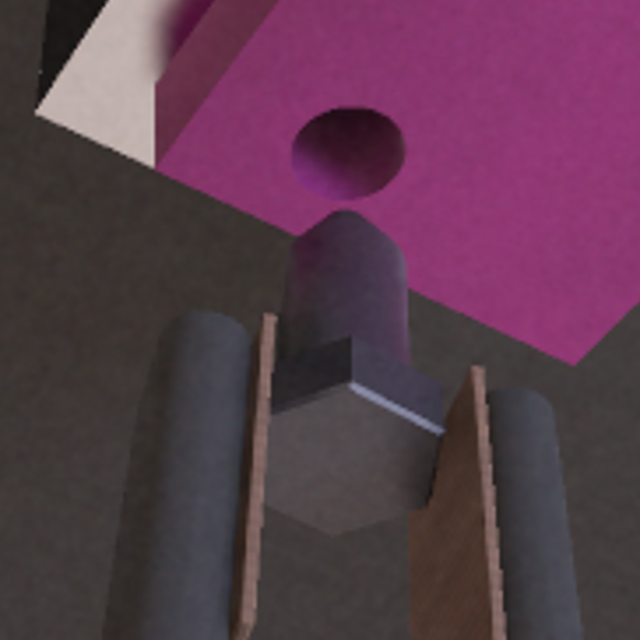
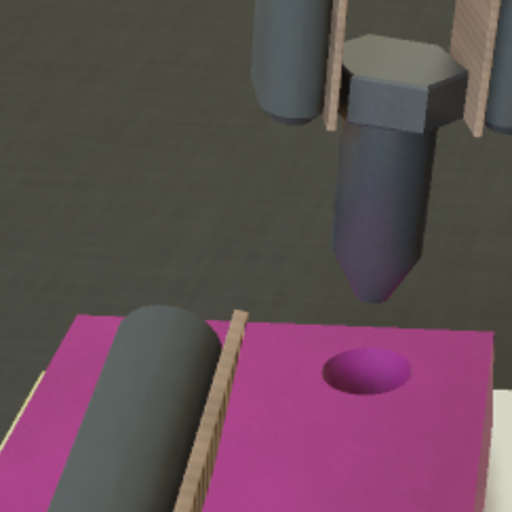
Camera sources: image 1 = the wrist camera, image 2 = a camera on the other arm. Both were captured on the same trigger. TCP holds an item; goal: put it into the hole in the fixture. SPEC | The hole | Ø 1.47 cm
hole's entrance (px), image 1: [348, 154]
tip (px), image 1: [344, 226]
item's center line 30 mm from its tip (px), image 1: [342, 399]
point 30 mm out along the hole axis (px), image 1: [377, 314]
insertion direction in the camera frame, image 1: [-0.11, -0.68, 0.73]
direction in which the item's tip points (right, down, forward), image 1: [0.01, -0.65, 0.76]
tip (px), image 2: [371, 295]
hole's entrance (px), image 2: [367, 370]
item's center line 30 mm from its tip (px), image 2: [390, 120]
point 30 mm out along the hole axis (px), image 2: [361, 204]
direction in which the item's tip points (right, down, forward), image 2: [-0.17, 0.85, 0.50]
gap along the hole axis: 13 mm
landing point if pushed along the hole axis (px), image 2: [373, 364]
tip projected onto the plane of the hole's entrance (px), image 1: [333, 162]
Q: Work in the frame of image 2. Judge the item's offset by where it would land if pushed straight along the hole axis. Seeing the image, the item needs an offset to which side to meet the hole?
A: The left
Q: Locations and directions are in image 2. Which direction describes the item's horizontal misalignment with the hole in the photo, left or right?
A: Right
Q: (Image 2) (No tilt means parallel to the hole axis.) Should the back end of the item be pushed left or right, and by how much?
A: Left, 7°
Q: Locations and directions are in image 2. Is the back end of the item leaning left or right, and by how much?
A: Right, 7°
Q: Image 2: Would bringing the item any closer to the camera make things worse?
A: No
